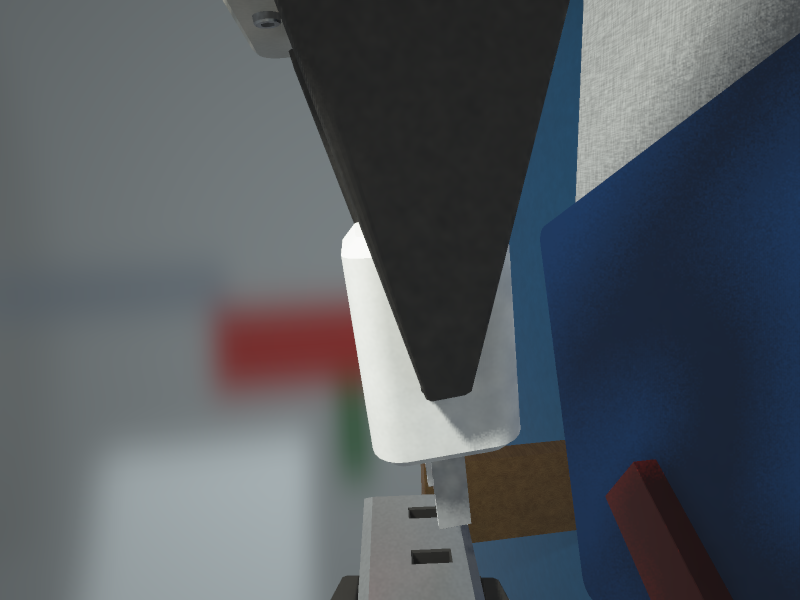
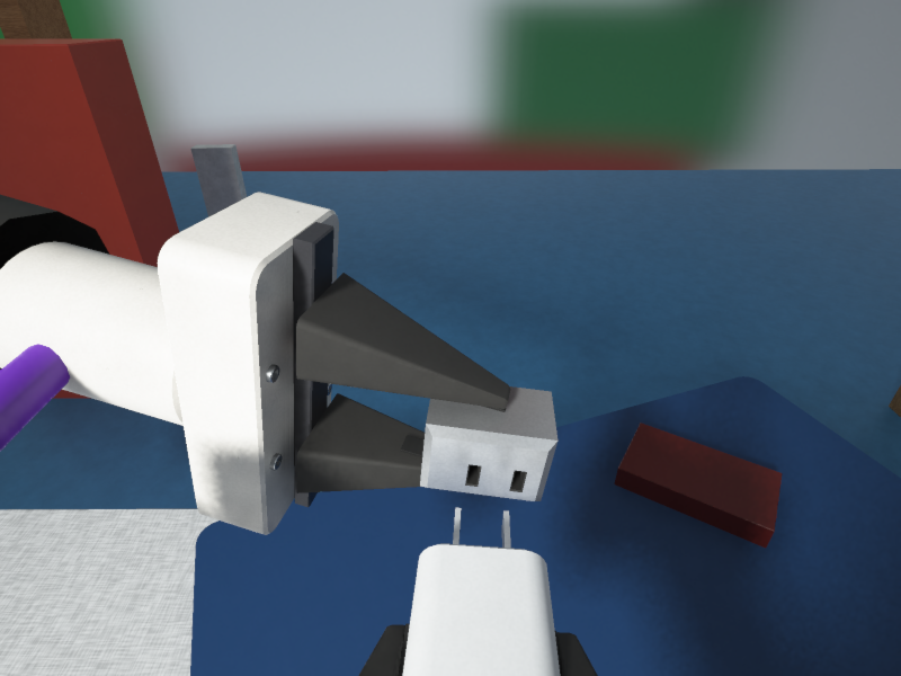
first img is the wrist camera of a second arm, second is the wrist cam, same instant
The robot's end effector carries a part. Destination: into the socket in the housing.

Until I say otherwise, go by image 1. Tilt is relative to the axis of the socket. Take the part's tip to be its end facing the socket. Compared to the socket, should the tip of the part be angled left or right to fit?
Left.
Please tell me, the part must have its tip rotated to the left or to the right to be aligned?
To the left.
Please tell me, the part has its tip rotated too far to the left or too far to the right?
Too far to the right.
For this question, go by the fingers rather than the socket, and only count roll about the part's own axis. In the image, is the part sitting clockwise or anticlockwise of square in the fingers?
clockwise
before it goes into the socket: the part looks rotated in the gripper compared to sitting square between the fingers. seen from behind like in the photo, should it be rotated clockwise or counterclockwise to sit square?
counterclockwise
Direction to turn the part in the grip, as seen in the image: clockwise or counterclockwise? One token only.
counterclockwise
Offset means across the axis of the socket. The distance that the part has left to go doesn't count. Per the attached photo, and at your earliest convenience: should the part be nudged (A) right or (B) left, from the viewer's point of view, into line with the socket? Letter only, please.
B
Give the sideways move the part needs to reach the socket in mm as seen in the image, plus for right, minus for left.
-4.2 mm
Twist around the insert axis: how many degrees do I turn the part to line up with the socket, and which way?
4°, clockwise
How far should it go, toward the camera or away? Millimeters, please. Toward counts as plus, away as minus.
-2.8 mm
